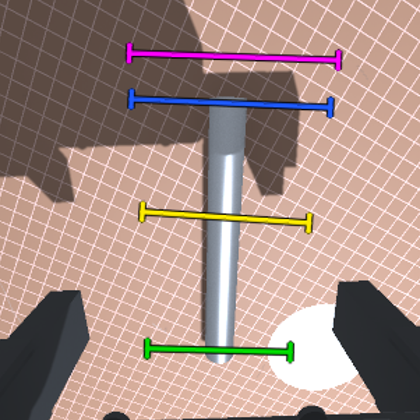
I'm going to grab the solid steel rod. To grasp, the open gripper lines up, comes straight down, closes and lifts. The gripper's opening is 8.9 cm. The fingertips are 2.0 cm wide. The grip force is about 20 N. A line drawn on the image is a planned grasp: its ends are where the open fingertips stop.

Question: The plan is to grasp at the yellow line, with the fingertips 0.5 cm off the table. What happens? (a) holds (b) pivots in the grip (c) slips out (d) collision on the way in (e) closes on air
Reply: a
